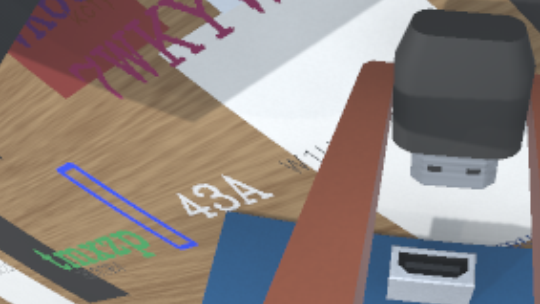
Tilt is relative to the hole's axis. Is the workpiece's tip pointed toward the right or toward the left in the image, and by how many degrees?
Toward the right, 4.2°
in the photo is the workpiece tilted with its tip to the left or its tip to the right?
right
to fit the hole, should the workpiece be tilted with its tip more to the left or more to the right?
left
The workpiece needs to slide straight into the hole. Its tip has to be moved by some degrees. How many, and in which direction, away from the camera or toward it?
10.4 degrees, away from the camera.
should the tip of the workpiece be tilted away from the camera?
yes
